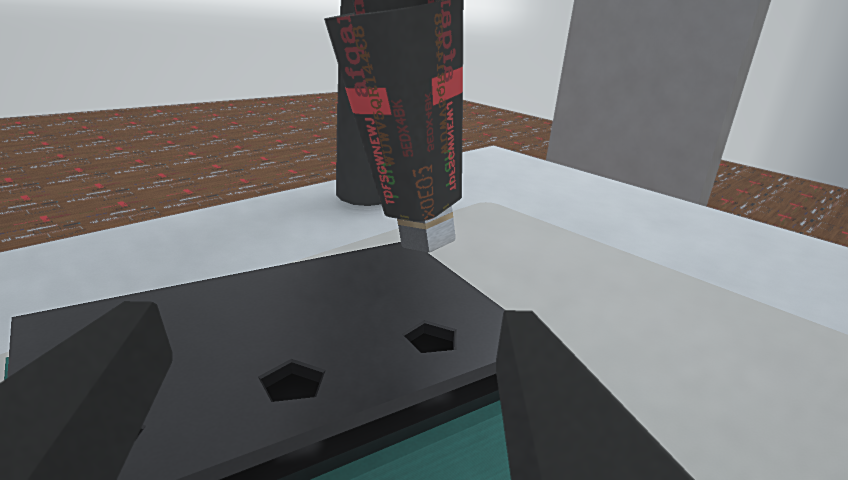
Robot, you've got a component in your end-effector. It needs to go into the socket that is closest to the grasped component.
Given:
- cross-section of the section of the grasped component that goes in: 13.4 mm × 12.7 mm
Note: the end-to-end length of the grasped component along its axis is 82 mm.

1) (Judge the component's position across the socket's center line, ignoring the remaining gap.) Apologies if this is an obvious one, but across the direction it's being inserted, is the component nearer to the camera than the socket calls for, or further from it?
further
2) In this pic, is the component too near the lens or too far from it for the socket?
Too far
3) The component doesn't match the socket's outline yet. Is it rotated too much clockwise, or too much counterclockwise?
It's rotated too much counterclockwise.
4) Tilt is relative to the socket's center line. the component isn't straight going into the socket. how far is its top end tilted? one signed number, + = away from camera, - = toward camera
-2°
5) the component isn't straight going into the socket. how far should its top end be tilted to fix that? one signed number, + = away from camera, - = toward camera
+2°
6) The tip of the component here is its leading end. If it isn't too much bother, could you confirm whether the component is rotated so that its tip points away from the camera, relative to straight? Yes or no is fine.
Yes
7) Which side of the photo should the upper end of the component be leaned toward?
The right.
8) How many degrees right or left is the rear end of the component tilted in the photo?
12° left.
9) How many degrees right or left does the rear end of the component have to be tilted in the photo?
12° right.
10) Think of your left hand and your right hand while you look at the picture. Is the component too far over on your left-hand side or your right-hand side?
It's too far over on the left-hand side.
